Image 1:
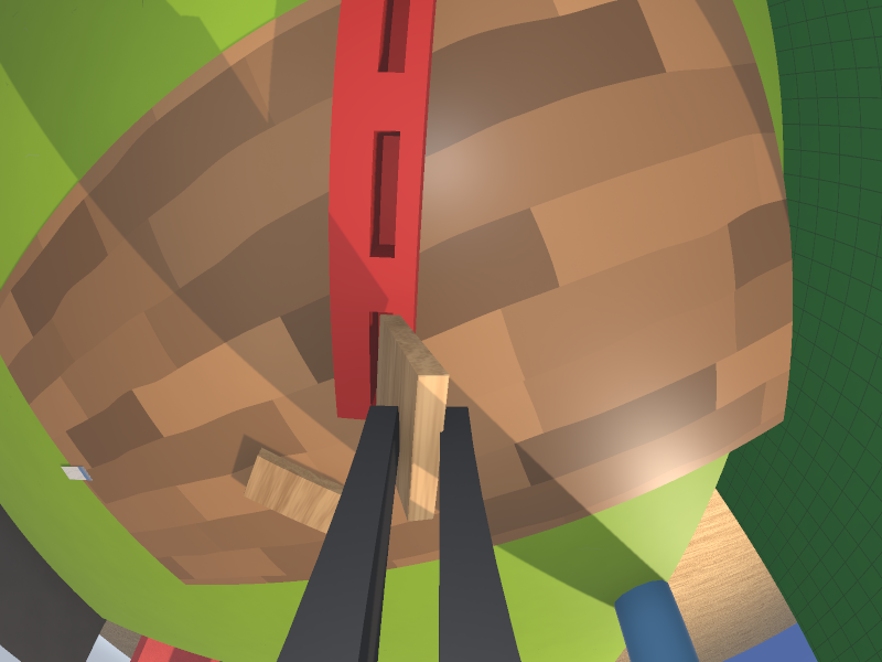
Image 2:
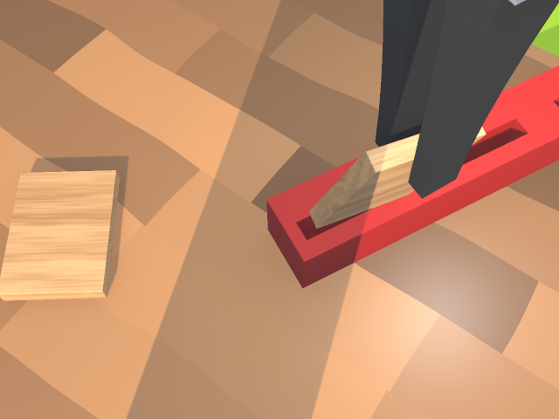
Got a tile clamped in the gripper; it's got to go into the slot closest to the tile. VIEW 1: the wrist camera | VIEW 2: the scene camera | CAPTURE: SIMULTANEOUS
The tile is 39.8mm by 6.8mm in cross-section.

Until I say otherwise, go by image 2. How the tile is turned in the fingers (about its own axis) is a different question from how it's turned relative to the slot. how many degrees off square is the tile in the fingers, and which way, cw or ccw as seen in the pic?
4.9° cw
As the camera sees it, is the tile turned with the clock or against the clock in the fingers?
with
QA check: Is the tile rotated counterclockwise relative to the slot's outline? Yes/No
No
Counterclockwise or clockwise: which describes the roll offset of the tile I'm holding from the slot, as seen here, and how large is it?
Clockwise, 2.7°.
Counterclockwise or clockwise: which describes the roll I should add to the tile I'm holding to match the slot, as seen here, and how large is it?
Counterclockwise, 2.7°.
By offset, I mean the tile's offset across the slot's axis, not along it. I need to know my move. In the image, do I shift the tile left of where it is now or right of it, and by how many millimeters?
Left of it, 3 mm
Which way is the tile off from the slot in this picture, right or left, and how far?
Right, 3 mm
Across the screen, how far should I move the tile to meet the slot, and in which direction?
3 mm to the left
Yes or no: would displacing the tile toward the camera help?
No
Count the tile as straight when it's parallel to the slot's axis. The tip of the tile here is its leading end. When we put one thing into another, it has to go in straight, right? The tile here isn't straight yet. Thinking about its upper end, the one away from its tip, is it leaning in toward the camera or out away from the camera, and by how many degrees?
In toward the camera, 7.1 degrees.
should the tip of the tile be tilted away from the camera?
no
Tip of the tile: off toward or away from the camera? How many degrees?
Away, 7.1°
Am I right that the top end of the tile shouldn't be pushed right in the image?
Yes
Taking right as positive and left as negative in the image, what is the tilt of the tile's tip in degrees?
-16.6°
